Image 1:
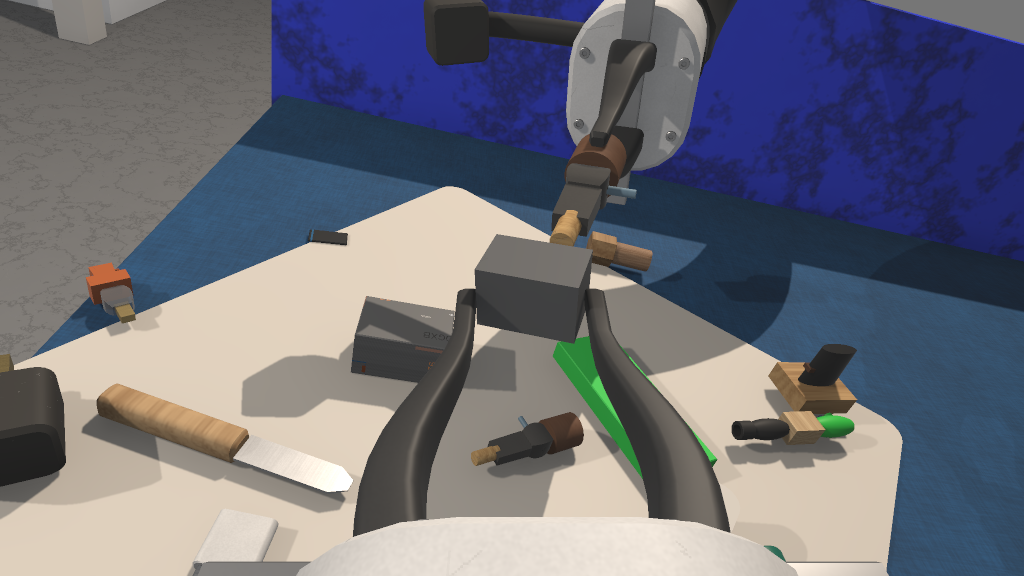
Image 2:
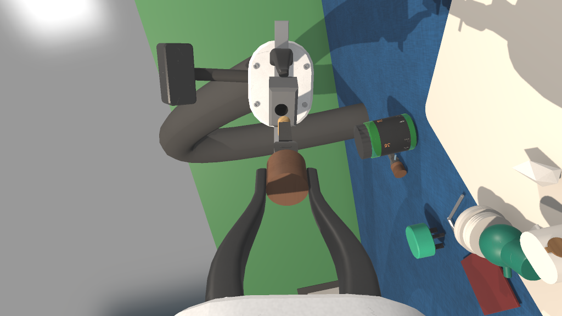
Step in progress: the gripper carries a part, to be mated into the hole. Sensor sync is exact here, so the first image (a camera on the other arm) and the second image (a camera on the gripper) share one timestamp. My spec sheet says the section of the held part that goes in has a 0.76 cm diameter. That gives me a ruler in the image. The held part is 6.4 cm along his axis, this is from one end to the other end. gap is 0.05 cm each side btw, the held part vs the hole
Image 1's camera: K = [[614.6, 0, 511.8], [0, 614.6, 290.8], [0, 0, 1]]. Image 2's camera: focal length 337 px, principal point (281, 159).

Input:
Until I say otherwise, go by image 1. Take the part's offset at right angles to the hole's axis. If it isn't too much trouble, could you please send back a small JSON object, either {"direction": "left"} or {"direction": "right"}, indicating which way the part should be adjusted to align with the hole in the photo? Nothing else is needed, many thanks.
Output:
{"direction": "left"}

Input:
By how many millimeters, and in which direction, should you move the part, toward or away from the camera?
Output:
1.0 mm toward the camera
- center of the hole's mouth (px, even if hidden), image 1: (547, 262)
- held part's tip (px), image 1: (561, 243)
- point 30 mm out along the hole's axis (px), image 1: (570, 212)
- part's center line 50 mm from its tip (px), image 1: (593, 172)
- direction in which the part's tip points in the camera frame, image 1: [-0.29, 0.58, -0.76]
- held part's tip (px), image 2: (284, 121)
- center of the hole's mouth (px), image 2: (281, 109)
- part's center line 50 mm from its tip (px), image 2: (286, 170)
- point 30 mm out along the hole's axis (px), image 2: (282, 134)
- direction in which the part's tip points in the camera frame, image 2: [-0.02, -0.58, 0.81]
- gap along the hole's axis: 13.2 mm
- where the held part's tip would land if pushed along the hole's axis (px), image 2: (283, 111)
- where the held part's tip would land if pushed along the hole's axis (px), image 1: (550, 267)
